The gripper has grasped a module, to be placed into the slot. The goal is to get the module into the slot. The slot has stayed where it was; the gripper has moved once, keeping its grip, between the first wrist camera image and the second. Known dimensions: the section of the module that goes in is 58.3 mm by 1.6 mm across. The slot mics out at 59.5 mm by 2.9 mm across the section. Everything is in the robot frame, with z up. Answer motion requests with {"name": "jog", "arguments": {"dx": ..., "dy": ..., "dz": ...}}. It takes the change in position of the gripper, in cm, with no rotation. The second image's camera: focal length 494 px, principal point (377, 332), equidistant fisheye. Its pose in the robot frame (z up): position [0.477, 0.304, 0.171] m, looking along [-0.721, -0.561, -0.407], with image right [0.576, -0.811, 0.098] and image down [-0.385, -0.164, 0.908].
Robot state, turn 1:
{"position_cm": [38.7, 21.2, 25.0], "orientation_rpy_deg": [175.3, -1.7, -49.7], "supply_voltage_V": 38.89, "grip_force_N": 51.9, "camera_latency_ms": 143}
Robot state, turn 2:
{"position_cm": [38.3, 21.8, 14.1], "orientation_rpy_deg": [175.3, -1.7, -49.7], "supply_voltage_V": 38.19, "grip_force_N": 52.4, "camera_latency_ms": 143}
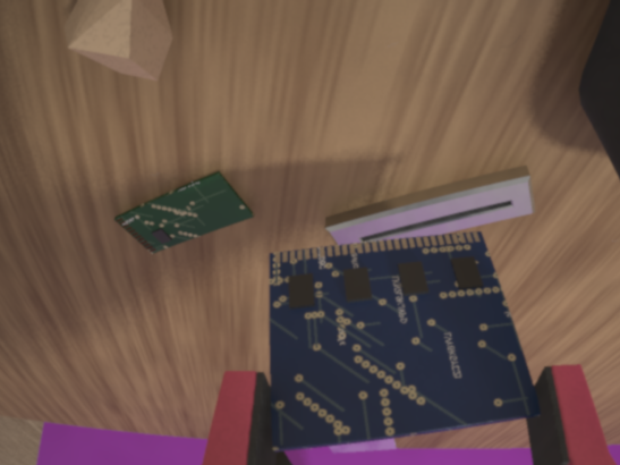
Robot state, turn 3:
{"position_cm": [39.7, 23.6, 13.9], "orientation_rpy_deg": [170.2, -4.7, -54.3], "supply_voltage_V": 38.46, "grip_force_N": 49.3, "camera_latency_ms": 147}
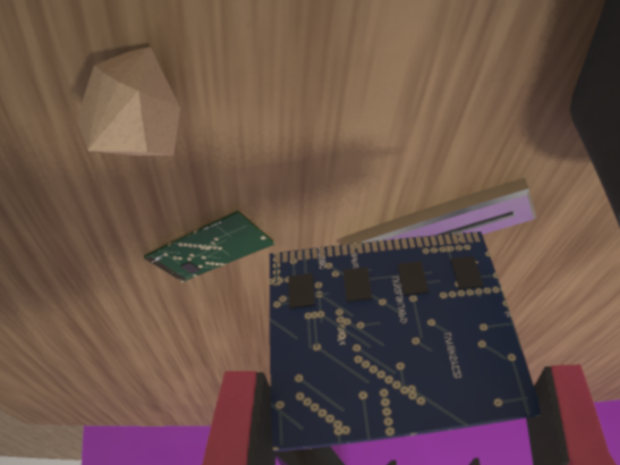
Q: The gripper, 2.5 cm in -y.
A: {"name": "jog", "arguments": {"dx": 0.0, "dy": -2.5, "dz": 0.0}}
